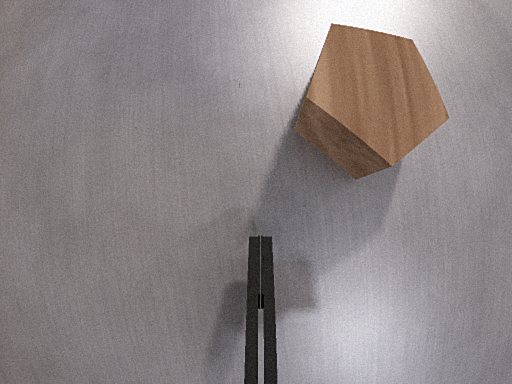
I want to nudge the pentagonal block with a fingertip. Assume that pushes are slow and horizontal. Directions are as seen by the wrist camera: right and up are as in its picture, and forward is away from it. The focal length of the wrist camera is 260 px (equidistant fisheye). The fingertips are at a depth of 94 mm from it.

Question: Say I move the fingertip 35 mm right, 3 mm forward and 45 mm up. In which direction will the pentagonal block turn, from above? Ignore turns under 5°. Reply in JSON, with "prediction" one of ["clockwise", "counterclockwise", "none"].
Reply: {"prediction": "none"}

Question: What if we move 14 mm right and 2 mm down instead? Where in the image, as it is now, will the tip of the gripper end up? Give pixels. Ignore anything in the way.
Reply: [297, 250]

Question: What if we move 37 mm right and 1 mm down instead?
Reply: [356, 245]
